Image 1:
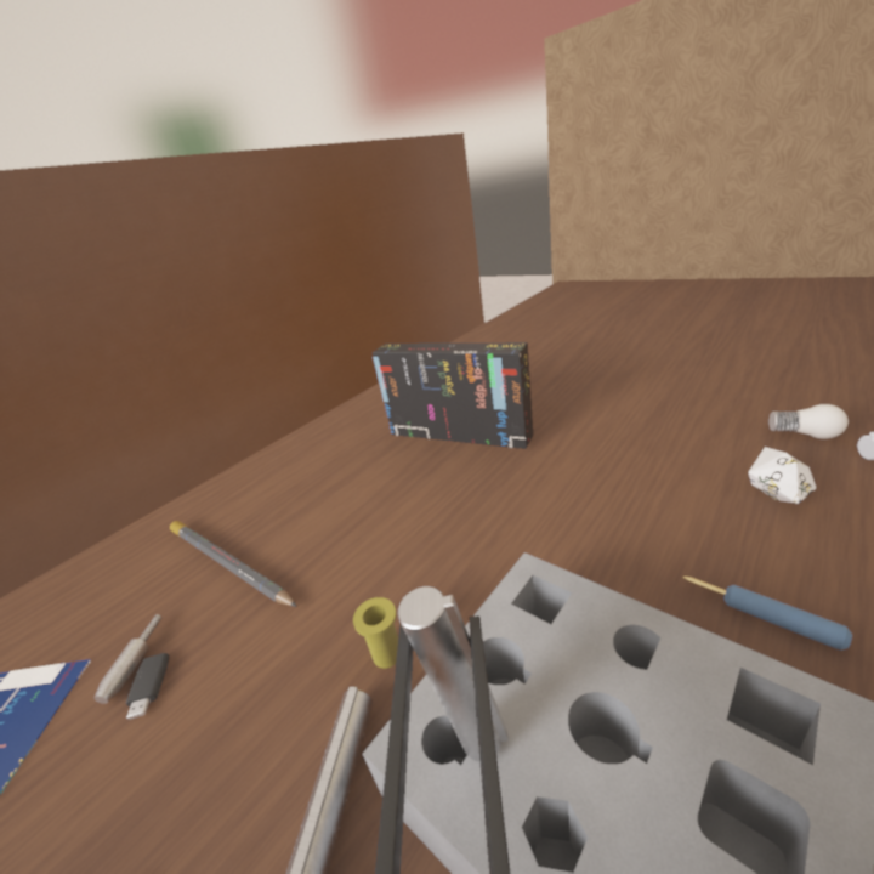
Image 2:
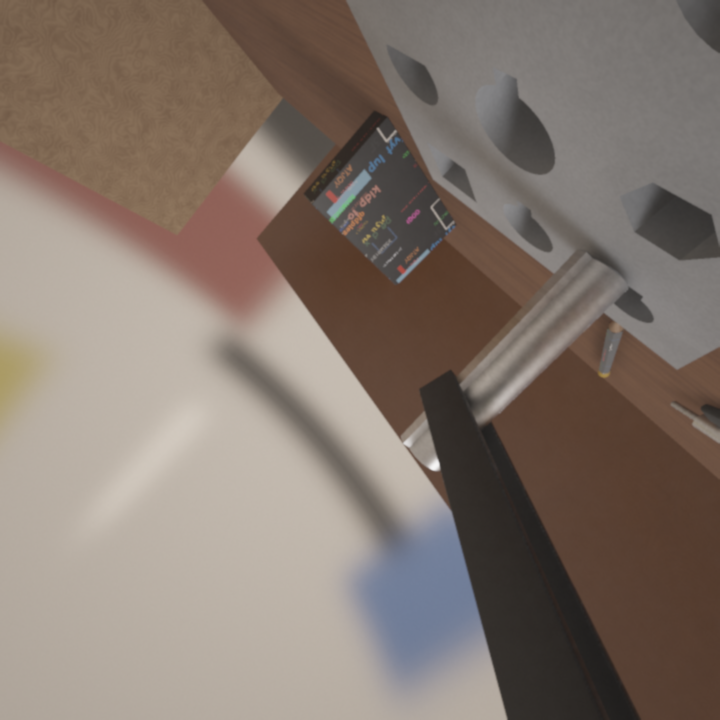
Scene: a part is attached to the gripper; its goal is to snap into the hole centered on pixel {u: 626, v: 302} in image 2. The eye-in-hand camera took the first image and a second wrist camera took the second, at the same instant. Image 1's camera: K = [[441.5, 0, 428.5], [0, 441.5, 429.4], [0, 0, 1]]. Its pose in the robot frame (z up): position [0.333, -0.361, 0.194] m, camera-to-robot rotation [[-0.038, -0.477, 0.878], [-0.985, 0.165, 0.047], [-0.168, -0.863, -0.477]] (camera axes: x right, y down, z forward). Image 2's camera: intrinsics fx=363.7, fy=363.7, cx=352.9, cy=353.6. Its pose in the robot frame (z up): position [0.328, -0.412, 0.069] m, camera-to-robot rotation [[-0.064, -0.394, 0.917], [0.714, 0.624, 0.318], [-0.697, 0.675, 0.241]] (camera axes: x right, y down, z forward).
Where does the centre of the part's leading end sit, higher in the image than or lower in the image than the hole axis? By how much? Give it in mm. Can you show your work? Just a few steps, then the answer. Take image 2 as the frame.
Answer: Tip at (604, 271), hole at (626, 302)
Gap along the axis ≈ 1.0 mm
Pushed straight in, it lands at (607, 268)
Its miss has a component of 38.8 px up in the image
Scale that way ≈ 4.34 px/mm
Offset = 38.8 / 4.34 = 8.9 mm
So: higher, 8.9 mm
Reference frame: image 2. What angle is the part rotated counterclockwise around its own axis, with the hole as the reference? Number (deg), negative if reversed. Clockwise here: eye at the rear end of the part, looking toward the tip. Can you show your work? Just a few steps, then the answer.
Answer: Across its tip, its midline runs from (586, 253) to (621, 288)
Matched to the hole, that would run from (604, 261) to (603, 279)
So it's rolled about 40° counterclockwise
So: 40
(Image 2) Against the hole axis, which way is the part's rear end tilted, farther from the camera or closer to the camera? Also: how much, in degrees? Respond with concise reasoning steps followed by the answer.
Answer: If it were straight, the part would be seen about 71° from end-on
It's seen about 77° from end-on
Its rear end leans 77 - 71 = 6° farther from the camera, so its tip points closer to the camera
So: farther, 6°
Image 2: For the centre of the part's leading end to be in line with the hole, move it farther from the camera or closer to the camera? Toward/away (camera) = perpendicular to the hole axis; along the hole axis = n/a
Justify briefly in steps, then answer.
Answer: Image 2: tip at (604, 271), hole at (626, 302)
Image 1: tip at (482, 739), hole at (443, 739)
Let g be the gap along the axis, d the offset away from image 2's camera, and s the offset downward in image 2
s ≈ -8.9 mm
In image 2 it looks -2.1 mm out along the axis: 0.95 g + 0.3 d + 0.01 s = -2.1
In image 1 it looks -4.2 mm out along the axis: 0.46 g + 0.81 d - 0.36 s = -4.2
Solving: g = 0.9 mm, d = -9.7 mm
So: farther
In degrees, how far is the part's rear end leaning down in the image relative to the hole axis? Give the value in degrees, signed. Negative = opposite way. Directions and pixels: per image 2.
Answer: 5
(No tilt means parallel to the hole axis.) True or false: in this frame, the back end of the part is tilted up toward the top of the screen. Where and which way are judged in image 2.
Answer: False
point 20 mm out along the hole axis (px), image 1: (433, 705)
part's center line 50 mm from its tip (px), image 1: (438, 643)
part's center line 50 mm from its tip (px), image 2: (460, 416)
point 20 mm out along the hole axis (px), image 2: (561, 355)
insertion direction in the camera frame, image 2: [0.70, -0.68, -0.24]
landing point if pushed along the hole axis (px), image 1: (482, 741)
